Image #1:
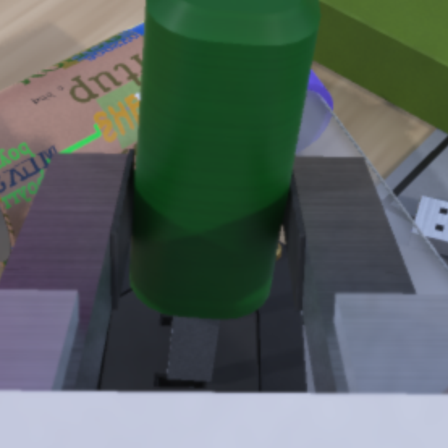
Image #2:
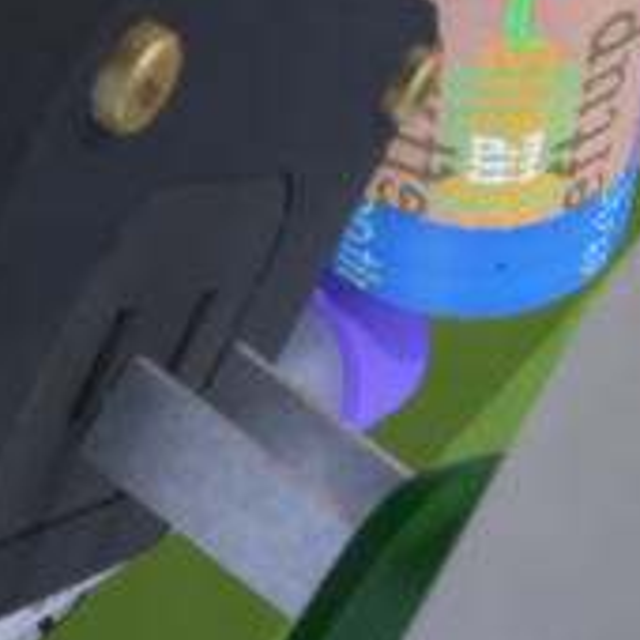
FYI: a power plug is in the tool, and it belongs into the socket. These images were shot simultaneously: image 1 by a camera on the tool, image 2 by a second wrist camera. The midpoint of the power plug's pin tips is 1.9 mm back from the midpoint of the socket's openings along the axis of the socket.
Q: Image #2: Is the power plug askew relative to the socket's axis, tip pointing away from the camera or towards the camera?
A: Away

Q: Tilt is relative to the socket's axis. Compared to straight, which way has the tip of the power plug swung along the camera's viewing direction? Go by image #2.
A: Away from the camera

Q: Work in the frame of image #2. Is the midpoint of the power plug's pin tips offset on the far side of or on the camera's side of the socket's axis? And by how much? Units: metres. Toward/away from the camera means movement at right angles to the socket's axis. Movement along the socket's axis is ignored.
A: Camera's side, 0.0003 m

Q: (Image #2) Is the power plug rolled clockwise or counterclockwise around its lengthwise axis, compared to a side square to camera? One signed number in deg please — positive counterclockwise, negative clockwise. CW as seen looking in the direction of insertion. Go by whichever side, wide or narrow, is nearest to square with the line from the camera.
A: 20

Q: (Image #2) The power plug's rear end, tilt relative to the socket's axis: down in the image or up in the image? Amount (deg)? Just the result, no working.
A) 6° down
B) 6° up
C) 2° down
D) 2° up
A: A
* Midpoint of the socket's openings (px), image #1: [182, 349]
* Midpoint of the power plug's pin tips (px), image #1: [190, 343]
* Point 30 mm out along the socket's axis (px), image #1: [182, 187]
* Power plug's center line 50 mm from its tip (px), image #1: [223, 67]
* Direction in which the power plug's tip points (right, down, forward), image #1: [-0.11, 0.76, 0.64]
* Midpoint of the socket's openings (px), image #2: [144, 354]
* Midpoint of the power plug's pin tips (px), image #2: [158, 391]
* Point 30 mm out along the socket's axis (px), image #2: [586, 627]
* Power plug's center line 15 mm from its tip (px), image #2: [360, 547]
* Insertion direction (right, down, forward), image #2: [-0.85, -0.52, 0.05]
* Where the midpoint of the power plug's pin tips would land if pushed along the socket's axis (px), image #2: [130, 374]
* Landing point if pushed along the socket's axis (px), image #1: [190, 352]
